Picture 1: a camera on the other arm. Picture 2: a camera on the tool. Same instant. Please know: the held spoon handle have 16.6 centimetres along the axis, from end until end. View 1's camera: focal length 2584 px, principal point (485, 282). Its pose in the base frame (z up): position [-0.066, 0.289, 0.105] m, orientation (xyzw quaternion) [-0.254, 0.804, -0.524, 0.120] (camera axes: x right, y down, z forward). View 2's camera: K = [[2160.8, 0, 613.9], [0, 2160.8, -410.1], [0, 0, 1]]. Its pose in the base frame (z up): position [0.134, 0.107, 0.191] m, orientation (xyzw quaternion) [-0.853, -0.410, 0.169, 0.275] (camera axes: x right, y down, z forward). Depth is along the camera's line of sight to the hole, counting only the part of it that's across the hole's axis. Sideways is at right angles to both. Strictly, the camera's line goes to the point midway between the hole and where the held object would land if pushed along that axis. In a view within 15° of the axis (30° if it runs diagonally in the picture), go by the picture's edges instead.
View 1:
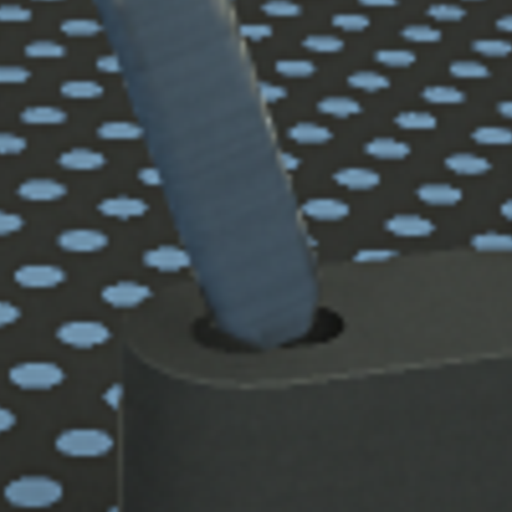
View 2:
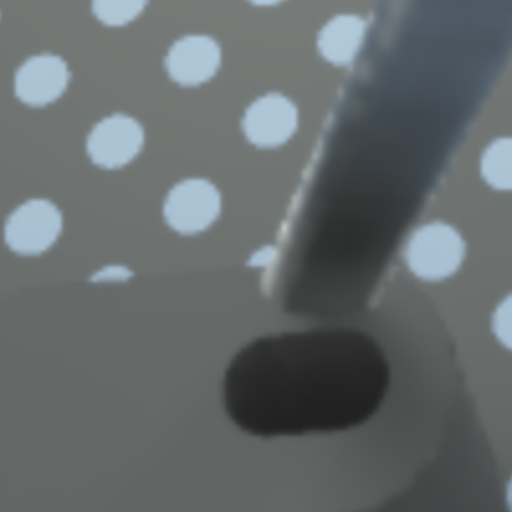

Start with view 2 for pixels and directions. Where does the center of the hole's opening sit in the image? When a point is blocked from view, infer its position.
(305, 382)
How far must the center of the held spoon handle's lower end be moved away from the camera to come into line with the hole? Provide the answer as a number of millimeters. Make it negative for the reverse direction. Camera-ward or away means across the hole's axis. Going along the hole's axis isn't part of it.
-5
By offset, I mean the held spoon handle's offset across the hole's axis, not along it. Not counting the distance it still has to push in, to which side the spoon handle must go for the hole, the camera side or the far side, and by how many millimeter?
To the camera side, 5 mm.
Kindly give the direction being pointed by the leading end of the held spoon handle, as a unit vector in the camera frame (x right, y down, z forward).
[-0.28, 0.61, 0.74]
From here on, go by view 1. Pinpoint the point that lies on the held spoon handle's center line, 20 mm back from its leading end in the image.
(215, 151)
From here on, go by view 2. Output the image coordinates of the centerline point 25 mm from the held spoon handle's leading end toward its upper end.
(369, 187)
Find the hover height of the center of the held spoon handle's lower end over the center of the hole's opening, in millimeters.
2
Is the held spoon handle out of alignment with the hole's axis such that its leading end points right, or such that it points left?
left
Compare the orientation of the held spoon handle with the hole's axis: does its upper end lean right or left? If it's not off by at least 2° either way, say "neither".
right
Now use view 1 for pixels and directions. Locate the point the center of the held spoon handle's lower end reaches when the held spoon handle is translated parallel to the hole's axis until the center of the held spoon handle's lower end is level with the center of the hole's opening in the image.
(278, 359)
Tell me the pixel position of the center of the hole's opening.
(267, 327)
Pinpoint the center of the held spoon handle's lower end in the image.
(279, 335)
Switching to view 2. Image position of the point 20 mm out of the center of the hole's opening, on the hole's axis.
(262, 304)
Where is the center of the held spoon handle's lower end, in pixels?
(315, 299)
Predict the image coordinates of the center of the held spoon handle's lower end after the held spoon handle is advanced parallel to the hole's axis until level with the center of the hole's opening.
(320, 309)
